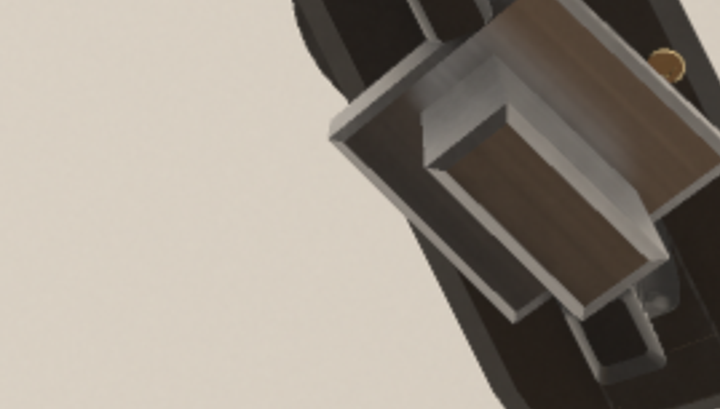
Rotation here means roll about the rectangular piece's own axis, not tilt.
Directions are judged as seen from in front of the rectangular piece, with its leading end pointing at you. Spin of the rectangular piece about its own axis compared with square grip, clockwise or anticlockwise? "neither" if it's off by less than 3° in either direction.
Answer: anticlockwise
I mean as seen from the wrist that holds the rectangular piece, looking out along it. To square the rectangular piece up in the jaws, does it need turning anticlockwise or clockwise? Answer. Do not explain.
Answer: anticlockwise
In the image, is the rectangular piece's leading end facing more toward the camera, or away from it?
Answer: toward
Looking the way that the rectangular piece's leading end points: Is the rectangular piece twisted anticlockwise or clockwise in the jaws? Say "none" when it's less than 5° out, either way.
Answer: clockwise
